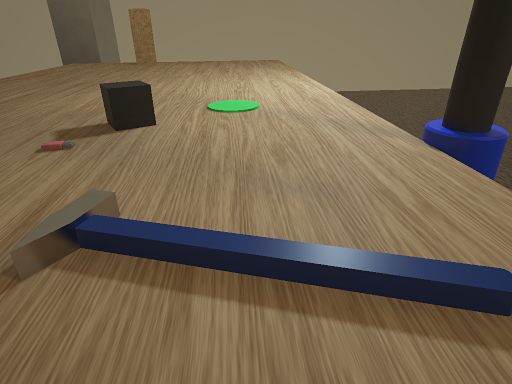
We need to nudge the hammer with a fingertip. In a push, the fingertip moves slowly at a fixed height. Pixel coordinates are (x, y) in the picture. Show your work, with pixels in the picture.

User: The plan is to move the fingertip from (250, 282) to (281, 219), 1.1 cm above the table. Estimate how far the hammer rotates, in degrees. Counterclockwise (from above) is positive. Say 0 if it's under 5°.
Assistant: Center of mass: (105, 228)
Looking along the push, its line passes 11.2 cm right of the center of mass.
Pushing on the right turns it counterclockwise.
Answer: 26
